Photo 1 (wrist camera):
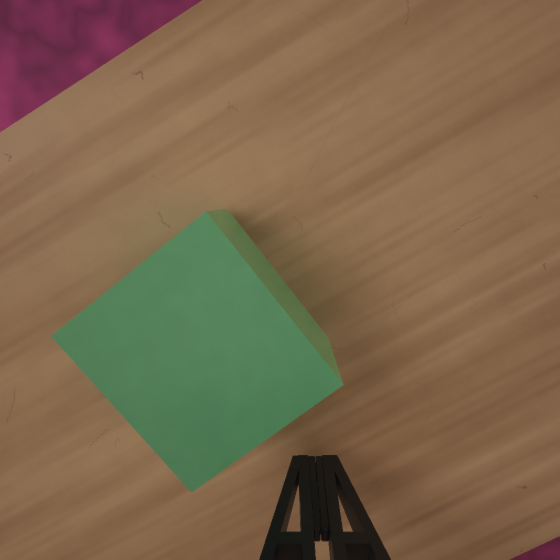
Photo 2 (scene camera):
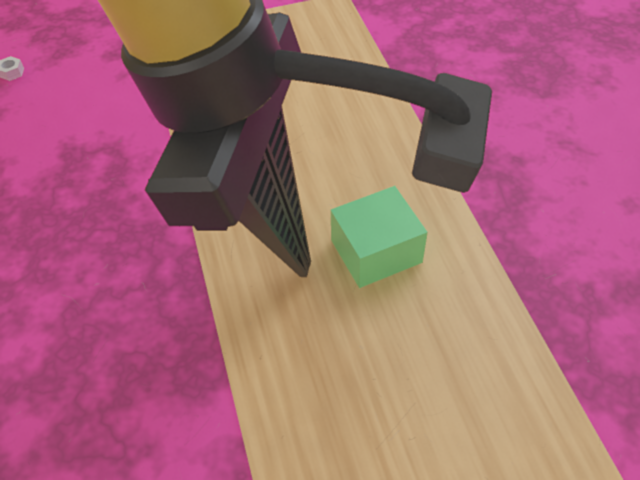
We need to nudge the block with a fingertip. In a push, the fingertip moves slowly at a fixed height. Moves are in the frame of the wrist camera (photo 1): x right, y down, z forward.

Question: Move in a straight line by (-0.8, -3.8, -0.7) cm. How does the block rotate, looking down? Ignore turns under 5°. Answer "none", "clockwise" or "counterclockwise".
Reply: counterclockwise
